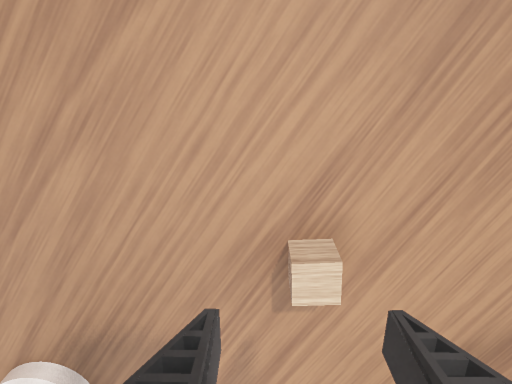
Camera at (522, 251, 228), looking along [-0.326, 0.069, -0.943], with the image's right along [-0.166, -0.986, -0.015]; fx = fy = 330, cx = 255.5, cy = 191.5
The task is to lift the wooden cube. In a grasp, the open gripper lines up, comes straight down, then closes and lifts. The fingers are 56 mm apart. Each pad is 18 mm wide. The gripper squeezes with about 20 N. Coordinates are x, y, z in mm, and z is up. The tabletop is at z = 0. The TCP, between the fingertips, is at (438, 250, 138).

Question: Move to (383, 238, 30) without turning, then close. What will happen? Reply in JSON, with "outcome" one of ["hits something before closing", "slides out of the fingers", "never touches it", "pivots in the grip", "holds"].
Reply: {"outcome": "holds"}
